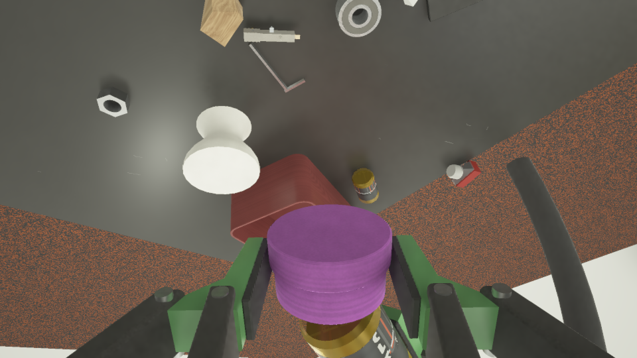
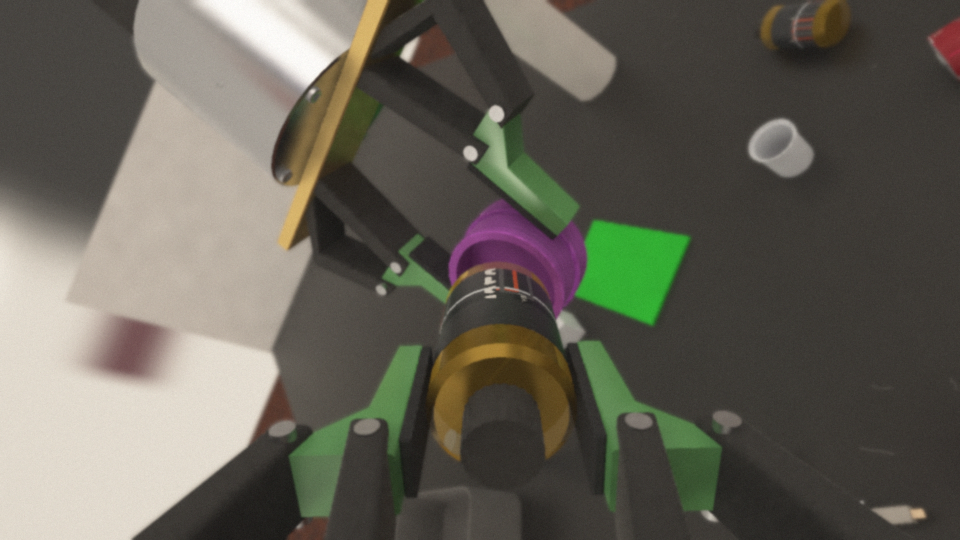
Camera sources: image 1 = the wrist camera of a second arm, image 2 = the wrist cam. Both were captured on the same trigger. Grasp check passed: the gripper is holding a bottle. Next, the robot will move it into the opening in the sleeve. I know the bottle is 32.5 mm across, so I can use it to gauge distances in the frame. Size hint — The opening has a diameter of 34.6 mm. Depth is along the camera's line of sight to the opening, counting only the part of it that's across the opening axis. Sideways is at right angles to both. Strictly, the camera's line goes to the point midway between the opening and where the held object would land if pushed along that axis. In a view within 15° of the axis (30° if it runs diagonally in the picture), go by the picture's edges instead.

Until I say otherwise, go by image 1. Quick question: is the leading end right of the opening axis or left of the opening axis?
Right
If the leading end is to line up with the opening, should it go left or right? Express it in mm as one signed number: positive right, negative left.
-1.2
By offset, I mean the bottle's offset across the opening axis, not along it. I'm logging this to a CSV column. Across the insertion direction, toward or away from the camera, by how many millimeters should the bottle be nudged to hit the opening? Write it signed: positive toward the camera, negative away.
2.5
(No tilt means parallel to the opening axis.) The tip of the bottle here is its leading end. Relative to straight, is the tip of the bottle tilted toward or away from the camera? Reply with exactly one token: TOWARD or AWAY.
TOWARD
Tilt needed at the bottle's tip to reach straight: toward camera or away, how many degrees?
Away, 12°
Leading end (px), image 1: [333, 306]
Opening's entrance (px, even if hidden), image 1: [330, 285]
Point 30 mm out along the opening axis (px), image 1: [331, 348]
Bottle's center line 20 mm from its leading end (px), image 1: [353, 334]
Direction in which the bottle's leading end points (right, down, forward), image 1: [-0.44, -0.77, -0.47]
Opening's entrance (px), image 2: [503, 286]
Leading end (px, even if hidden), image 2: [498, 309]
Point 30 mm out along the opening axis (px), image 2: [463, 343]
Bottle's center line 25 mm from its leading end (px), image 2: [499, 348]
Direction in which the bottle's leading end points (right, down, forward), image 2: [0.02, -0.35, 0.94]
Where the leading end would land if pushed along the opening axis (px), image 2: [511, 289]
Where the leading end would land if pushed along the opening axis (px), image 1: [333, 281]
